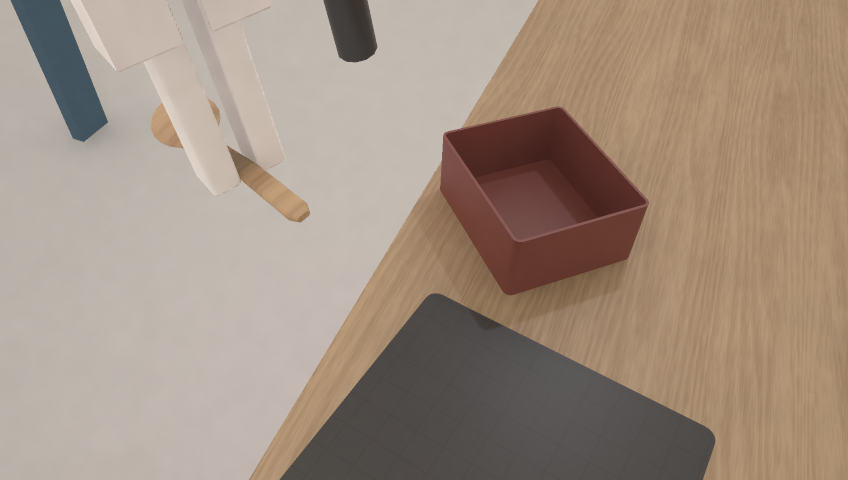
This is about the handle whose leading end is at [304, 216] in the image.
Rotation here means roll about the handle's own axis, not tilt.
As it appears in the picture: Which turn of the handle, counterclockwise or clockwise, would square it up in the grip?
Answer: clockwise
